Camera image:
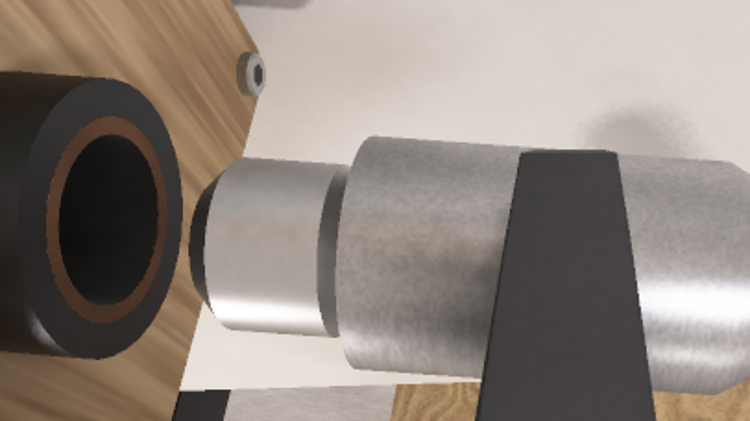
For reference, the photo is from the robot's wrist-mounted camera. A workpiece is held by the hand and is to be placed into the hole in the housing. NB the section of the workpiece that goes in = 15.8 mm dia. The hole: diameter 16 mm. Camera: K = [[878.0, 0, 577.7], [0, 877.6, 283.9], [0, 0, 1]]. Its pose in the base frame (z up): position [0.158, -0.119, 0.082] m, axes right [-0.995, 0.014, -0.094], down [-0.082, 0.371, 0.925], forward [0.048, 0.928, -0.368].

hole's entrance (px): (112, 220)
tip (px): (215, 242)
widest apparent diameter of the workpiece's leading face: 121 px
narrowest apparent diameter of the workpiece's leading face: 50 px
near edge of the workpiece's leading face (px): (189, 240)
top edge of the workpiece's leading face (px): (219, 182)
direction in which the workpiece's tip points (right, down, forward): [-1.00, -0.07, 0.00]
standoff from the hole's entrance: 10.4 mm
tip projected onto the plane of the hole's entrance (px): (104, 233)
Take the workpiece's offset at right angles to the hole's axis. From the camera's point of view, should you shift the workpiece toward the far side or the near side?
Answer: The far side
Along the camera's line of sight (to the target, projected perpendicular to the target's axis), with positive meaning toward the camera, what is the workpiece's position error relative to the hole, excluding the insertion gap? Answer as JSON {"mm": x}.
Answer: {"mm": 1.1}
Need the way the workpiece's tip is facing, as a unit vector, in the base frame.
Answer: [1.00, -0.04, 0.03]
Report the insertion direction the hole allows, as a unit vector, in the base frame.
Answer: [1.00, 0.00, 0.00]
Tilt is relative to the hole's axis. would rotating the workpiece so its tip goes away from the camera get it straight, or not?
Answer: yes
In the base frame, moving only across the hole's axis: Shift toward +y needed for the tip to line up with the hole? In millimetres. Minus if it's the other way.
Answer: +0.6
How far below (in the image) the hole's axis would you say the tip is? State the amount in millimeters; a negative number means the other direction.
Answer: +1.2
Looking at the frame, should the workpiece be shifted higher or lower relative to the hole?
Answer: Higher
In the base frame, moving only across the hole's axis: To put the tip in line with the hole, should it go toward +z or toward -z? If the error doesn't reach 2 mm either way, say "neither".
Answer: neither
